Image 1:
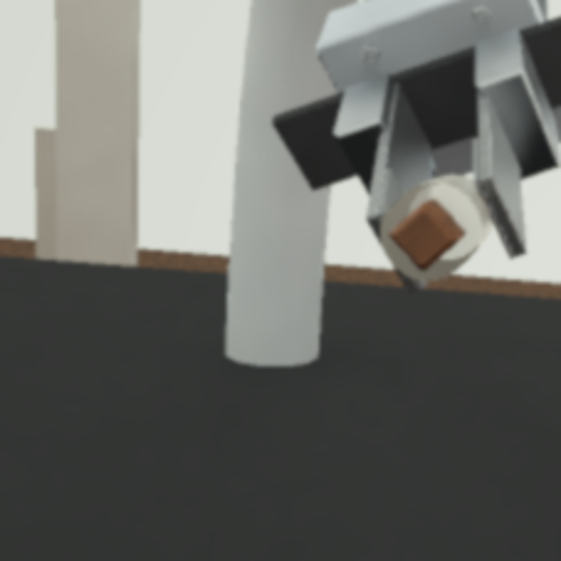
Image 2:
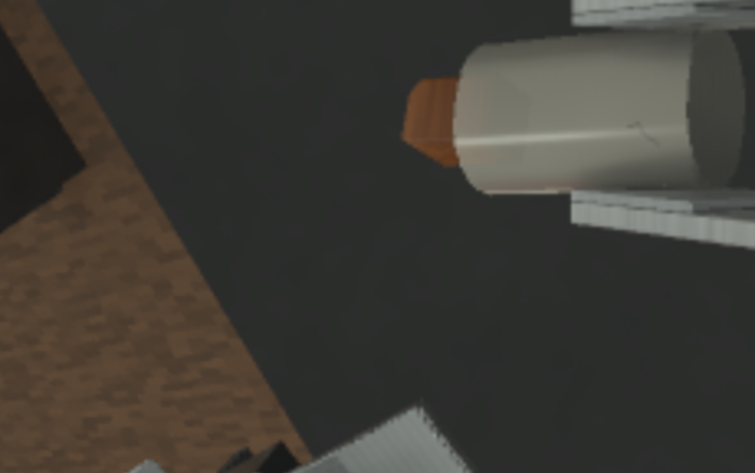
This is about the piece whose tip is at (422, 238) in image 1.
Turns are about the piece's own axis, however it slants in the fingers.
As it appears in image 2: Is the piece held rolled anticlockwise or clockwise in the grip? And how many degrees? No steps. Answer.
clockwise, 22°
